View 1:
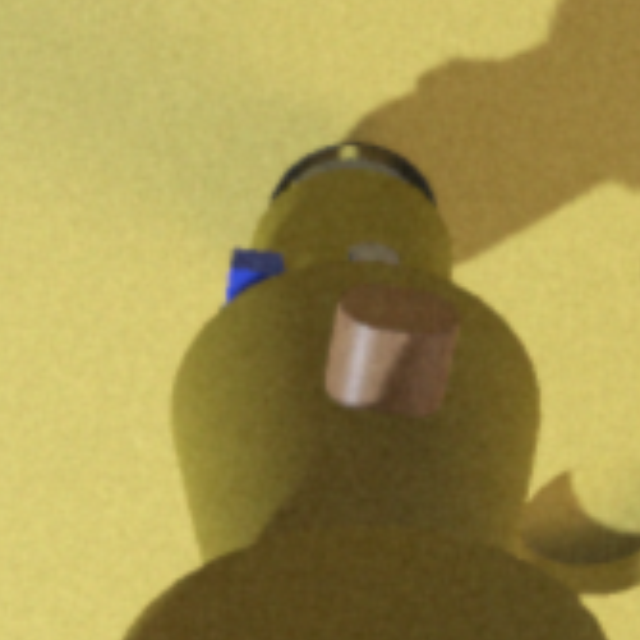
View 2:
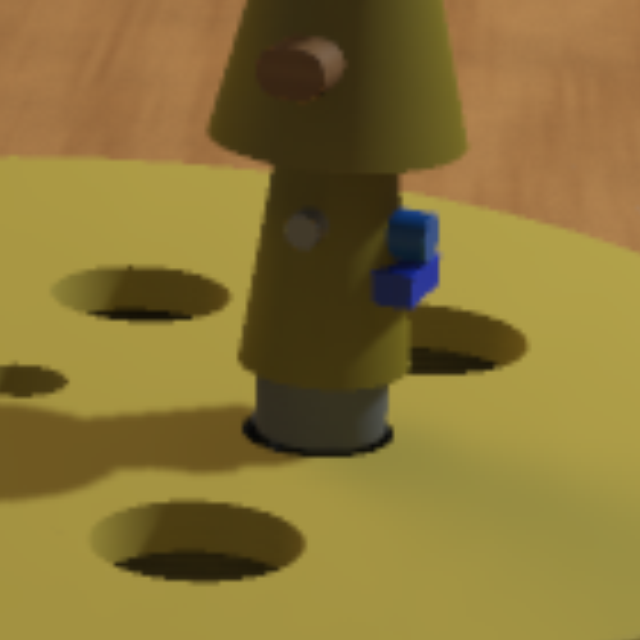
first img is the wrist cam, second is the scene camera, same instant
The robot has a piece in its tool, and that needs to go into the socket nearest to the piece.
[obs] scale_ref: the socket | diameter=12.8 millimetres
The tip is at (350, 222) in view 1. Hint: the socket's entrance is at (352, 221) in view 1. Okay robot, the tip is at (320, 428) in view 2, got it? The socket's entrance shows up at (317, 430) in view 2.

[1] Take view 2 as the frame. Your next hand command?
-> It's lined up and straight, so slide it straight in.
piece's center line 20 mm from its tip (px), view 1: (354, 357)
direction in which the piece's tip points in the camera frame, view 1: [-0.01, -0.47, 0.88]
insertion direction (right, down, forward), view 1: [-0.02, -0.47, 0.88]
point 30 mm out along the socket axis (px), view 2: (334, 112)
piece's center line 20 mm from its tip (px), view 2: (333, 219)
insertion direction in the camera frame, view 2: [-0.09, 0.94, 0.32]
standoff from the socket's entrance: 0.2 mm
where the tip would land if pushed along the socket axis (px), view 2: (320, 430)
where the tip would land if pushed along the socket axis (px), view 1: (350, 221)
